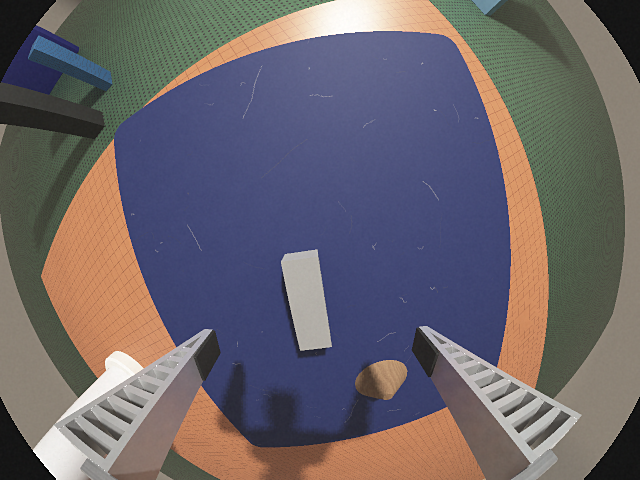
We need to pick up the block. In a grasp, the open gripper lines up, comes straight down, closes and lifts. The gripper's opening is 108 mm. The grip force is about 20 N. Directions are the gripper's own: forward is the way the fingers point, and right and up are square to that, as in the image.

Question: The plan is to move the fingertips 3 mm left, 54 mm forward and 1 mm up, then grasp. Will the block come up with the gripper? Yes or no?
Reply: Yes

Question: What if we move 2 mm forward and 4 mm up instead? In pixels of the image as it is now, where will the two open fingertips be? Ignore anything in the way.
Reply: [217, 334] and [413, 331]
